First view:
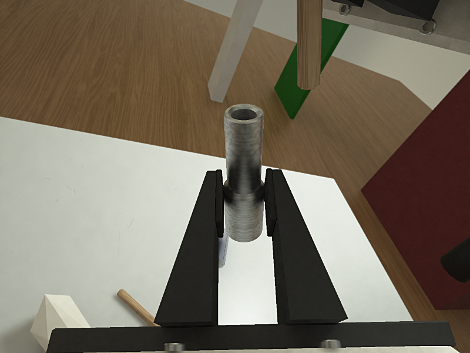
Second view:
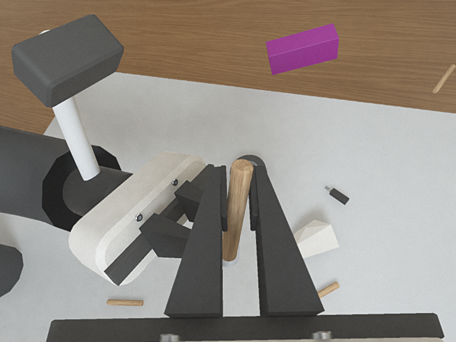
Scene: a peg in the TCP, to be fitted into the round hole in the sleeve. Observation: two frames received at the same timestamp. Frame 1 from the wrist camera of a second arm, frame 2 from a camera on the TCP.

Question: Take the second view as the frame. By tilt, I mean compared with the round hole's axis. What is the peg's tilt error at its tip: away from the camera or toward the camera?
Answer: The tip is off by 3° toward the camera.

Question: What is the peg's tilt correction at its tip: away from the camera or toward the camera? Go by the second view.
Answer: The tip needs 3° away from the camera.

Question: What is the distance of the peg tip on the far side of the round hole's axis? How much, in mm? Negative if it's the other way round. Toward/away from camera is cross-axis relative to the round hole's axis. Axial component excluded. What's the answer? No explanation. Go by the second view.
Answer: -27.1

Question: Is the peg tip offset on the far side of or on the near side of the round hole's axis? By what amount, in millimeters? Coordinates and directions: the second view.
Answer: 27.1 mm to the near side

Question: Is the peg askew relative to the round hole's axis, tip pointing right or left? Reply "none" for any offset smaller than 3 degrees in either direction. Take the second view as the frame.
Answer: Left

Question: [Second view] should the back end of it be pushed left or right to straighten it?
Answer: left
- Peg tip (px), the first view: [308, 86]
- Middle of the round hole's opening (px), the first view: [243, 112]
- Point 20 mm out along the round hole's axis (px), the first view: [243, 40]
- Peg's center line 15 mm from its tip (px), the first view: [309, 38]
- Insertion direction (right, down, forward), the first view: [0.02, 0.77, 0.64]
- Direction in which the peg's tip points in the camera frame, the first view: [0.13, 0.80, 0.59]
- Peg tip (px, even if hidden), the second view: [228, 255]
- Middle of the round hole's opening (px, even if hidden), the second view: [225, 206]
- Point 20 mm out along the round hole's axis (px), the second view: [224, 179]
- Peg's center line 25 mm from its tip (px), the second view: [234, 219]
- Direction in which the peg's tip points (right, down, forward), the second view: [-0.09, 0.74, 0.67]
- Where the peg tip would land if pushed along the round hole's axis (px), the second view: [228, 255]
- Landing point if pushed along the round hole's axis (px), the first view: [308, 87]
